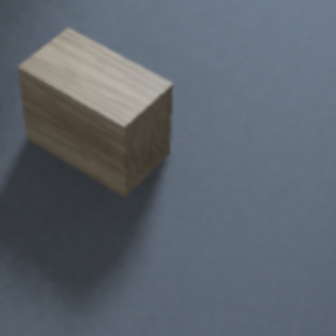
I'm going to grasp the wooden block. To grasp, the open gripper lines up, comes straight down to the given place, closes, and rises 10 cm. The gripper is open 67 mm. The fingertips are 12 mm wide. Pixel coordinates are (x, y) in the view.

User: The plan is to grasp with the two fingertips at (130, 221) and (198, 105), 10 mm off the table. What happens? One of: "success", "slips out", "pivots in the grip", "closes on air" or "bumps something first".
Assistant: slips out
